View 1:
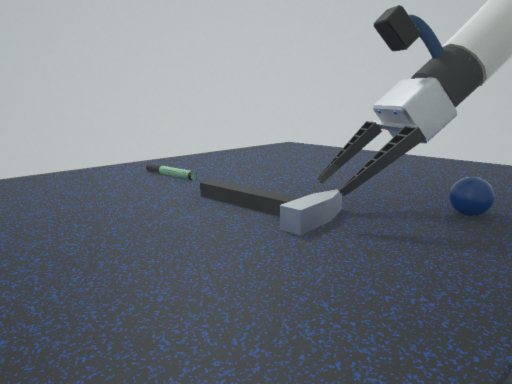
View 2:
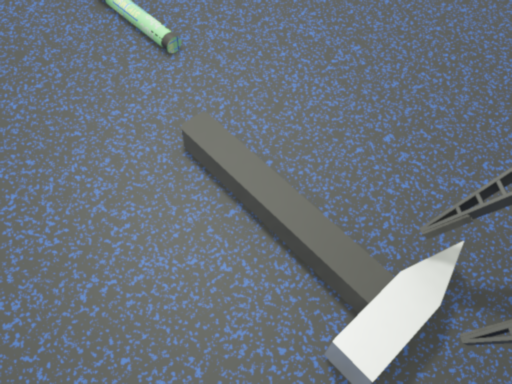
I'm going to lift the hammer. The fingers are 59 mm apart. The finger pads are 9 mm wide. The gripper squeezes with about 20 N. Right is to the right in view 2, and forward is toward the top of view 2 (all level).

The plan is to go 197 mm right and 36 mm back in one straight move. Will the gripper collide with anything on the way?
Yes.
